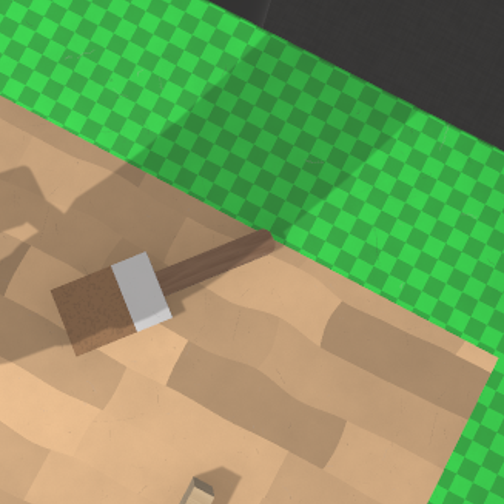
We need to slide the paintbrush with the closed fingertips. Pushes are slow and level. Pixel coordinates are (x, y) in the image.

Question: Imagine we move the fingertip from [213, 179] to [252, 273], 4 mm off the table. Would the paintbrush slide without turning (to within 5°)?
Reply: No.

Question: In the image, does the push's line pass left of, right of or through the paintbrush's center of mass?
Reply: Right of it

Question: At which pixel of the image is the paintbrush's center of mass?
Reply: [149, 288]

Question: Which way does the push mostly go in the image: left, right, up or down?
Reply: down
